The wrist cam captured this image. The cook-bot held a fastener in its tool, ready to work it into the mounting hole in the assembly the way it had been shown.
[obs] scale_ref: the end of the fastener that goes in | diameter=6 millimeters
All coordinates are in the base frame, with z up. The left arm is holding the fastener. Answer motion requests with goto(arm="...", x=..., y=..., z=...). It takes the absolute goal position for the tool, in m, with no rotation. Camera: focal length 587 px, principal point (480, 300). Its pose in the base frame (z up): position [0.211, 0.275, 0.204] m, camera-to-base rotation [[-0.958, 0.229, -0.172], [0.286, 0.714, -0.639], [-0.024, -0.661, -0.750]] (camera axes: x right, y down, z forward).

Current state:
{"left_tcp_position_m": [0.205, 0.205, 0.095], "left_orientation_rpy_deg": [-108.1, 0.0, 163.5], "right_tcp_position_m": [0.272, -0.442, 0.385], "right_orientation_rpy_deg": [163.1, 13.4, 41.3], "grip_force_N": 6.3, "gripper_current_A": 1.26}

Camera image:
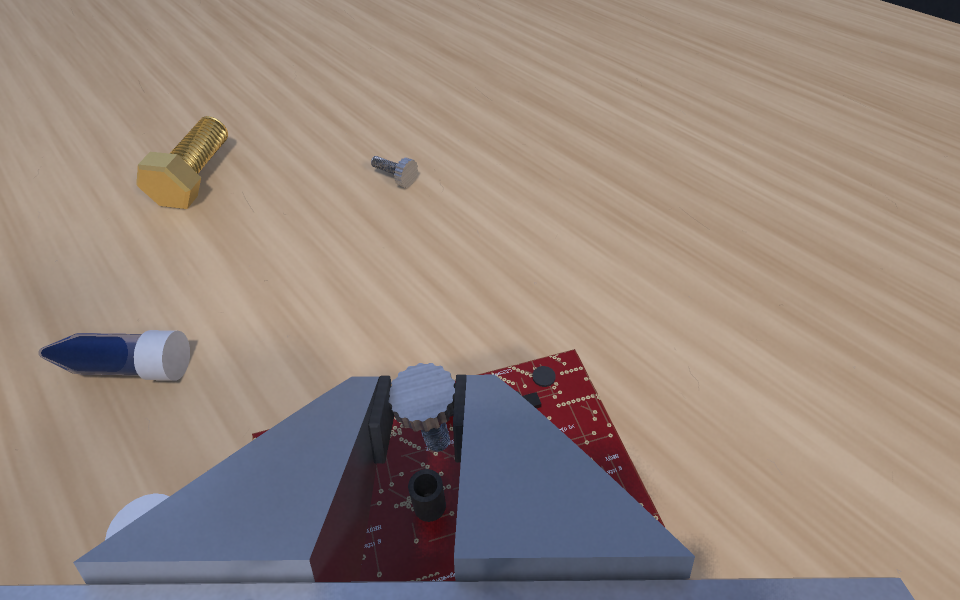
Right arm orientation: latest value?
[163.1, 13.4, 41.3]
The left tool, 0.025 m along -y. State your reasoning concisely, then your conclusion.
Now at [0.205, 0.205, 0.095]
Move by [0.000, -0.025, 0.000]
x: 0.205 + 0.000 = 0.205
y: 0.205 - 0.025 = 0.180
z: 0.095 + 0.000 = 0.095
Answer: goto(arm="left", x=0.205, y=0.180, z=0.095)
